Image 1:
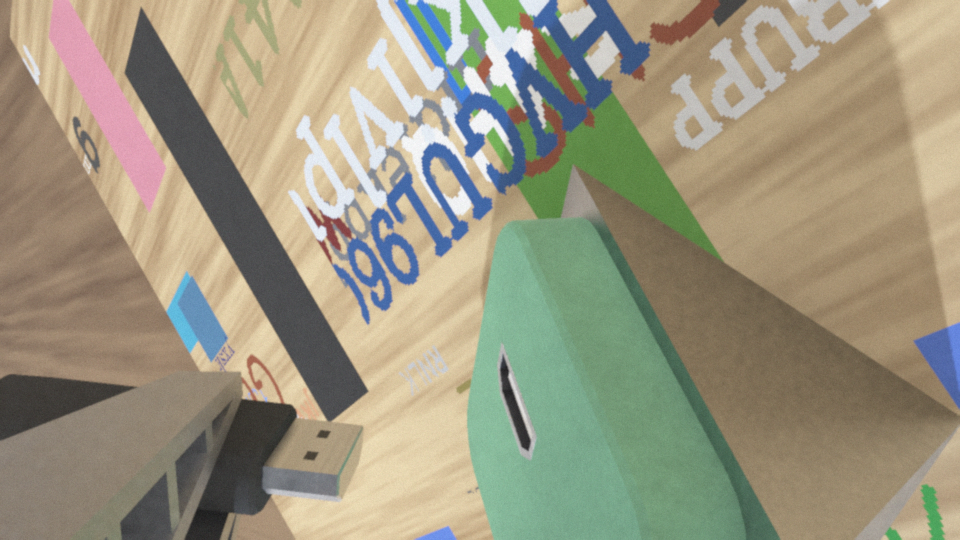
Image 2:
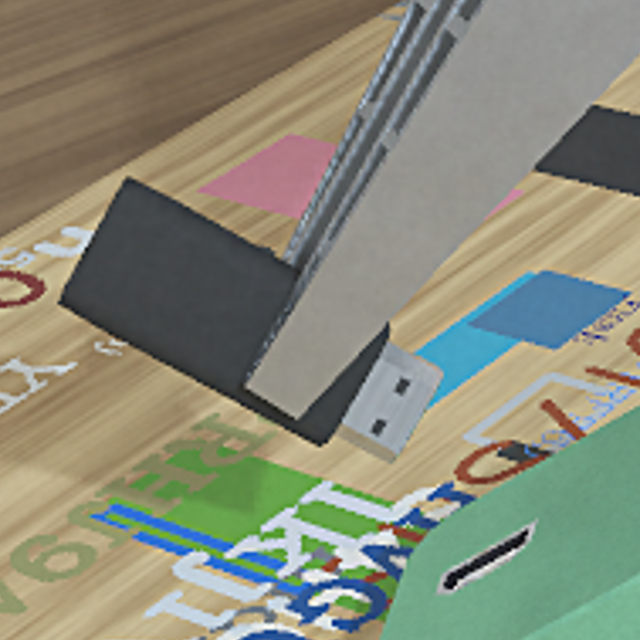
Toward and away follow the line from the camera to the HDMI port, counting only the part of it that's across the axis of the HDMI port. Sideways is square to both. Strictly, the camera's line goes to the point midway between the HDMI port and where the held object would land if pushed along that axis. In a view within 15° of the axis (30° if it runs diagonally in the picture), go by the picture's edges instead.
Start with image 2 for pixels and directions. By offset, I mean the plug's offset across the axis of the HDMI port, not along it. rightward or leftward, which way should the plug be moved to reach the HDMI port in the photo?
leftward
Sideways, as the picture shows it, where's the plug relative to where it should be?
Too far right
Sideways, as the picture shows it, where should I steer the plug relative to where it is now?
Further left
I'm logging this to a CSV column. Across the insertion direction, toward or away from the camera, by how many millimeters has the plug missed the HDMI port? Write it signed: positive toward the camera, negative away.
3.4
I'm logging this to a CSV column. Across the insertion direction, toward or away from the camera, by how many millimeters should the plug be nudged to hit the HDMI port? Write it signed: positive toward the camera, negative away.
-3.4
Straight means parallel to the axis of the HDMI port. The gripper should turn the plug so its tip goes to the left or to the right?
So the tip goes to the left.
